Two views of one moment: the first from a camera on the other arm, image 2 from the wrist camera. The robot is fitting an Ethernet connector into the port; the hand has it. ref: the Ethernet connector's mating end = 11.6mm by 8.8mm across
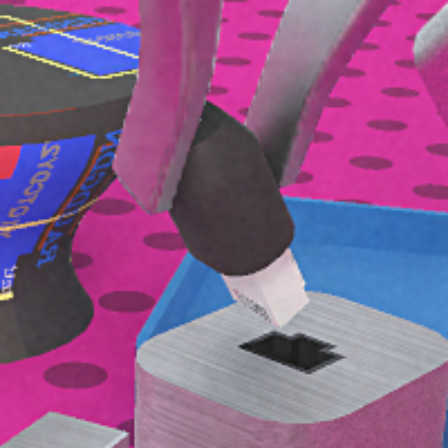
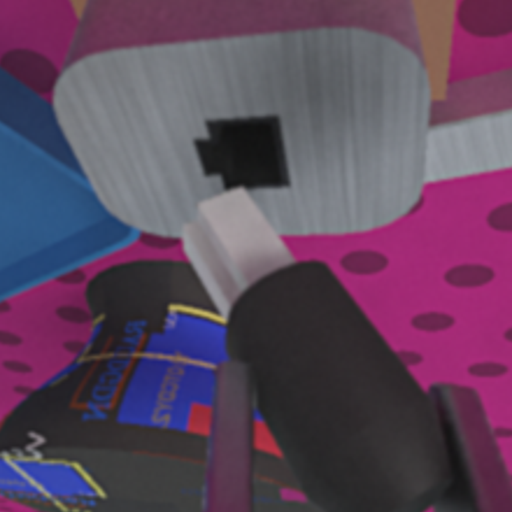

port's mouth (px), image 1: (291, 351)
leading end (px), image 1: (271, 301)
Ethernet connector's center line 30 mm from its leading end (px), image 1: (208, 168)
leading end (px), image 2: (218, 222)
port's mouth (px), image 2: (249, 155)
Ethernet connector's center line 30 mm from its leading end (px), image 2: (349, 422)
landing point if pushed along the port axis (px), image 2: (221, 196)
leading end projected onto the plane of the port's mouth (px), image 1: (270, 326)
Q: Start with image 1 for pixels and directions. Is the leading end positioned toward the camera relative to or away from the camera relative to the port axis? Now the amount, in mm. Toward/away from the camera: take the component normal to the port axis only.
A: away, 9.4 mm
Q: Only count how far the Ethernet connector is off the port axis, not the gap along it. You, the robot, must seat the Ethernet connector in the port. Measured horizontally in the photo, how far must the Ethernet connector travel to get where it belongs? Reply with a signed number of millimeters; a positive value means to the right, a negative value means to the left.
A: +3.5 mm
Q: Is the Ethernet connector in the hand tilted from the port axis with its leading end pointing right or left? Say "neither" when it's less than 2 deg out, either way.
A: right
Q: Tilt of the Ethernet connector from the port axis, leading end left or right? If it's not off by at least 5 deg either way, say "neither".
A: right
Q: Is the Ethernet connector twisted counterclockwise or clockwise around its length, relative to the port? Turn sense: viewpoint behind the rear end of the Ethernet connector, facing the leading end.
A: clockwise
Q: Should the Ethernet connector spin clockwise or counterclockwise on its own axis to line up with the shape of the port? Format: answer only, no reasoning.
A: counterclockwise
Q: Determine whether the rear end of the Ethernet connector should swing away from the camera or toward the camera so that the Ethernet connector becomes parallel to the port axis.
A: away
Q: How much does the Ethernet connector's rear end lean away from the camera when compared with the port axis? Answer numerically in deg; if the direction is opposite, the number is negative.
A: -25.6
